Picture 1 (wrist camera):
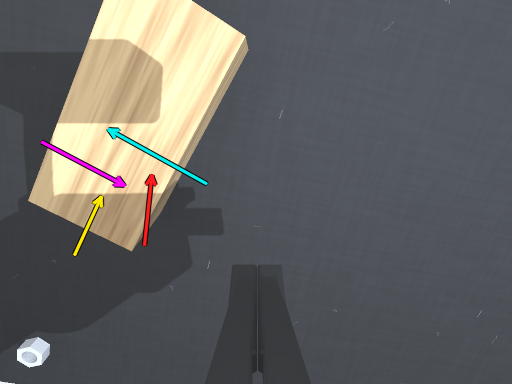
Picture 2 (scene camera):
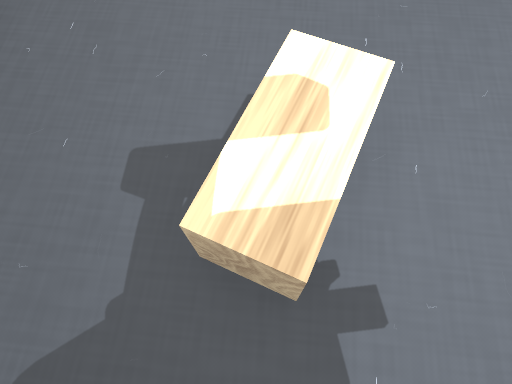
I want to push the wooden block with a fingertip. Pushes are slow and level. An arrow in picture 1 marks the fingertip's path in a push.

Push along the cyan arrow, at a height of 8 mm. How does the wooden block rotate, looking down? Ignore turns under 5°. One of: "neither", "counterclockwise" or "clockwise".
clockwise
